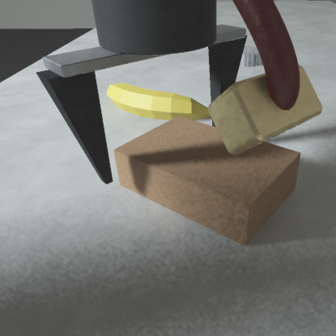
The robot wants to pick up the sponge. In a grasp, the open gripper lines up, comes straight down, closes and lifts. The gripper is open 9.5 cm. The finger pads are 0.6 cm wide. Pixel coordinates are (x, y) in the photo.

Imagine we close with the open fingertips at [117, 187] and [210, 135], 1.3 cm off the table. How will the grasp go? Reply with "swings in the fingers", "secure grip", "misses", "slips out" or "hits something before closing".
secure grip
